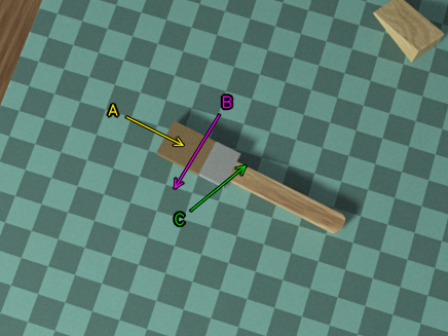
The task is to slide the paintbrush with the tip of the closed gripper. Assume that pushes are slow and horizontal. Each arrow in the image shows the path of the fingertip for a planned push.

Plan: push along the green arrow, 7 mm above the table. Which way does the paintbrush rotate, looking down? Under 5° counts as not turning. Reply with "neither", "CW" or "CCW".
CW
